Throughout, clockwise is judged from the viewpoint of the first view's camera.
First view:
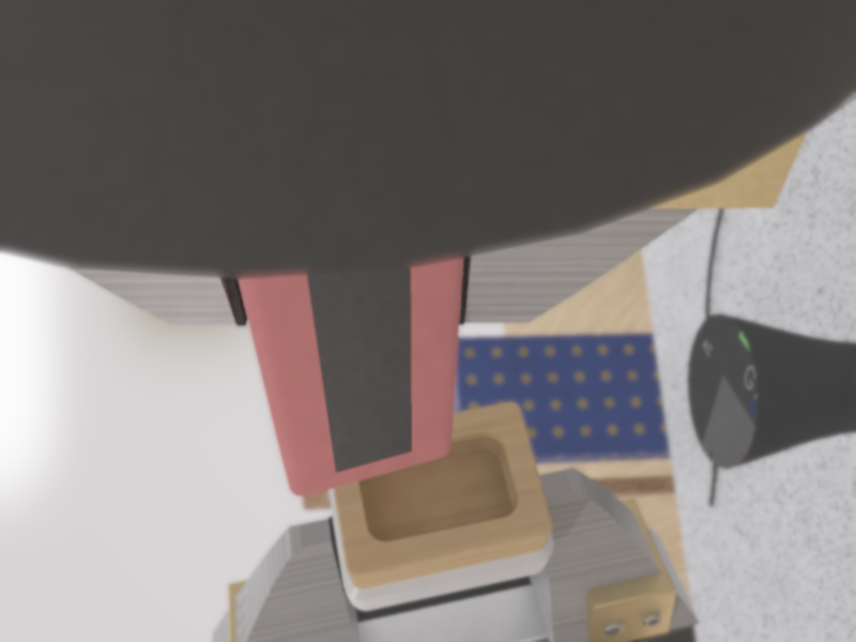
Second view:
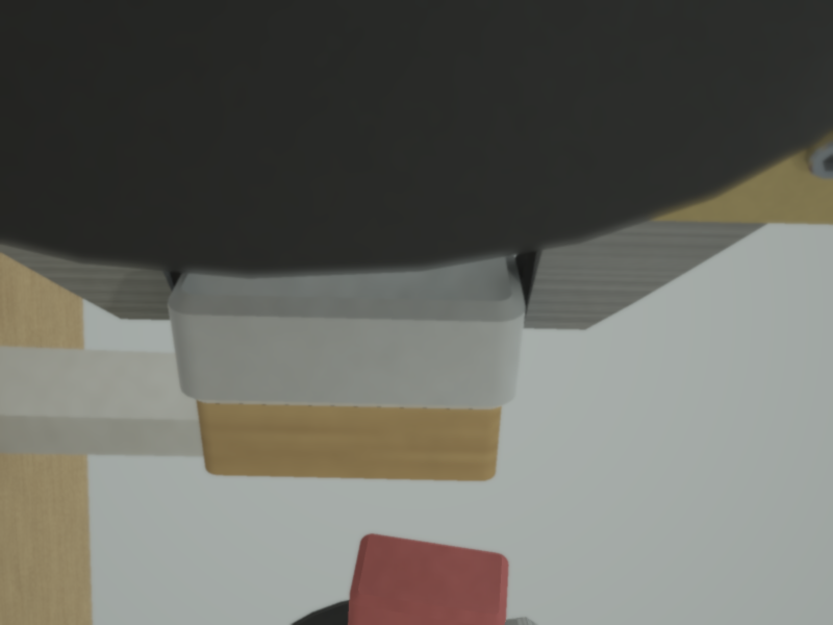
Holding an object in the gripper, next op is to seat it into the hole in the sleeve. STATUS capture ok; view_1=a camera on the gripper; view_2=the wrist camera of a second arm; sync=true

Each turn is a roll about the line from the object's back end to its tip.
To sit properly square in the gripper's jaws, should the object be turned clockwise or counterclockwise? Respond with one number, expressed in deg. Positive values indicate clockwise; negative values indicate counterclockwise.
17
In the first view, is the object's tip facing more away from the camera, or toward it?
Away
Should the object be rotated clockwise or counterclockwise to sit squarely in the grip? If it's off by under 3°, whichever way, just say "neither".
Clockwise
